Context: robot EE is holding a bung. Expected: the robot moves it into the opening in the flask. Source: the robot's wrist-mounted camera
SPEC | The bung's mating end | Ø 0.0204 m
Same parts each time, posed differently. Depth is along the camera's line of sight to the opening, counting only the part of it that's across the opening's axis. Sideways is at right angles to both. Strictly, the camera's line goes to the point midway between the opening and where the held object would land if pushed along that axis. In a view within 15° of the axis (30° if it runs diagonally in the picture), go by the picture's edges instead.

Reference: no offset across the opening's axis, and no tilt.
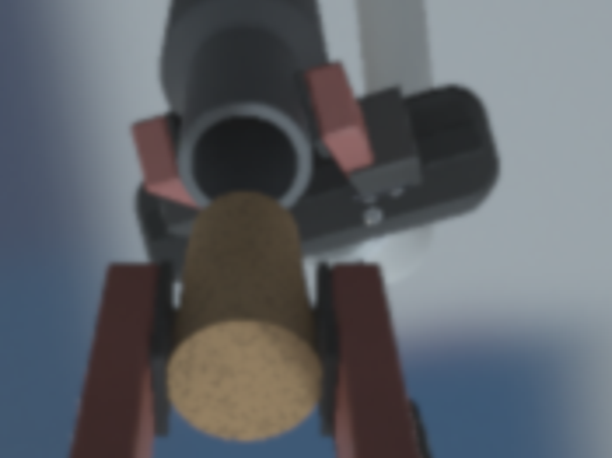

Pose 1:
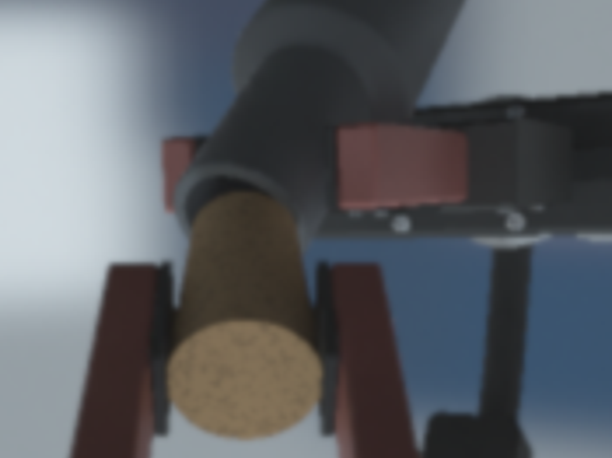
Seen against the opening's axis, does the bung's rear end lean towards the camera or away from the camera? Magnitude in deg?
19.2° towards
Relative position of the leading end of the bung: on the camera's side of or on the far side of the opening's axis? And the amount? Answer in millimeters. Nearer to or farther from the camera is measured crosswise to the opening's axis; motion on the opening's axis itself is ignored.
4.1 mm to the camera's side
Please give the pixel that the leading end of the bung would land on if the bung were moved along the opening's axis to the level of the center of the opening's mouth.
(257, 216)

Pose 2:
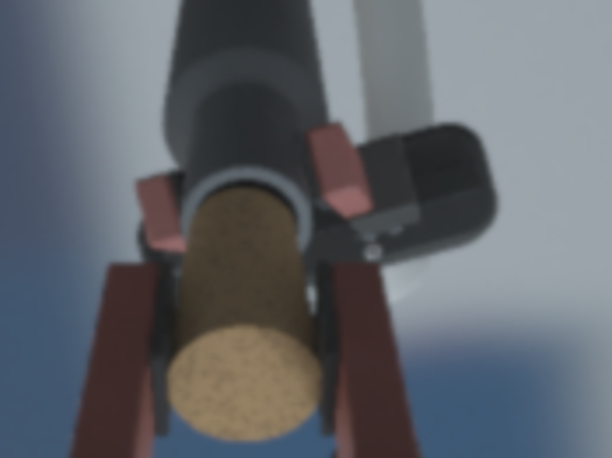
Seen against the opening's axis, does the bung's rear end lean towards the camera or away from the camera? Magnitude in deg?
2.3° away
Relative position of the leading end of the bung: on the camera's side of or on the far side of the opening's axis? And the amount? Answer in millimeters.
11.9 mm to the camera's side
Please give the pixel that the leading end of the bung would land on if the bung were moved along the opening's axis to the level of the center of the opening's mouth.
(242, 171)

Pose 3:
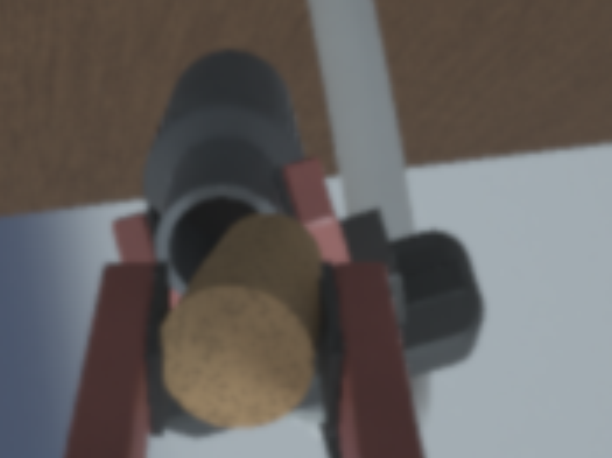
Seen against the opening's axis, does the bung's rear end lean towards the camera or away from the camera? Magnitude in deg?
0.6° away
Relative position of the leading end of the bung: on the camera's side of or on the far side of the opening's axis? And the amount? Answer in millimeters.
4.5 mm to the camera's side
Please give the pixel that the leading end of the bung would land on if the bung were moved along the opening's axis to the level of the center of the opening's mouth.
(267, 226)

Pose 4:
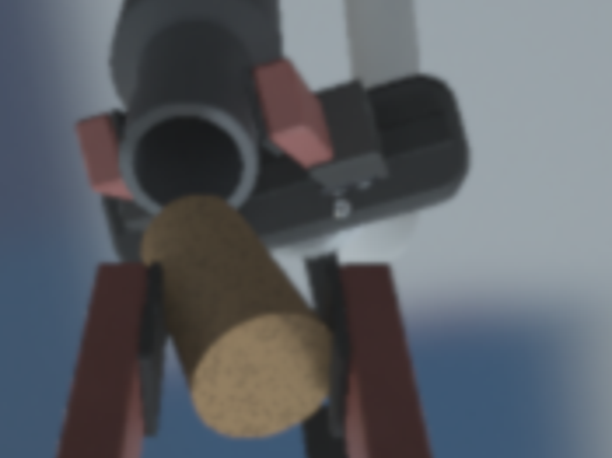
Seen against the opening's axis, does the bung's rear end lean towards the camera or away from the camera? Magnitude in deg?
3.9° towards
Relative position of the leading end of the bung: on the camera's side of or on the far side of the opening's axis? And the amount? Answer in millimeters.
1.5 mm to the far side
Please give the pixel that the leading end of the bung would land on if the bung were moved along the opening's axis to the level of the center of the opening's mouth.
(199, 174)

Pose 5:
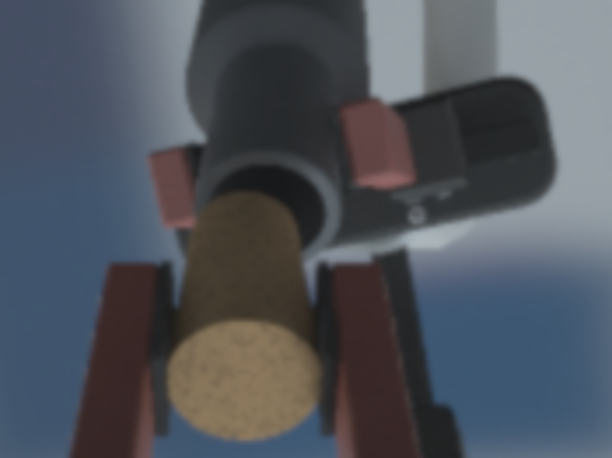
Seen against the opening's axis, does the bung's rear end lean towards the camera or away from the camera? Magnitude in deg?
5.5° towards
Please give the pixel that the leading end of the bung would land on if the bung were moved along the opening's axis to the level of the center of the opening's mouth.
(247, 212)

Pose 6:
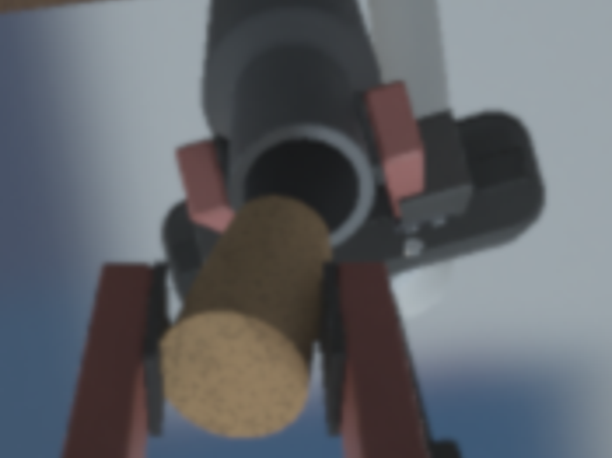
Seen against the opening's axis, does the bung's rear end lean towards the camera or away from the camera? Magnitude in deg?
1.7° towards
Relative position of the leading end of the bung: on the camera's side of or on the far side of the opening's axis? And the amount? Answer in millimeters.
3.8 mm to the far side
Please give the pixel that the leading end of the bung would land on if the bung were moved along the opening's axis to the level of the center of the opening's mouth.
(276, 213)

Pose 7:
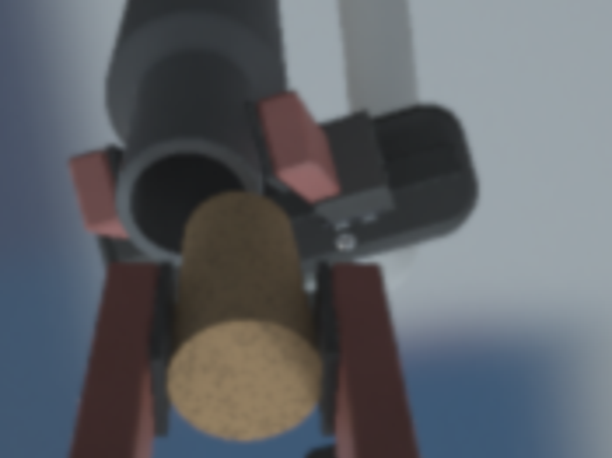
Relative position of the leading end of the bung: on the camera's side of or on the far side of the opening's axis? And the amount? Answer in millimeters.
1.5 mm to the far side
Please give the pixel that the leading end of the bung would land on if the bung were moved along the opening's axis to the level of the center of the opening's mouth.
(238, 215)
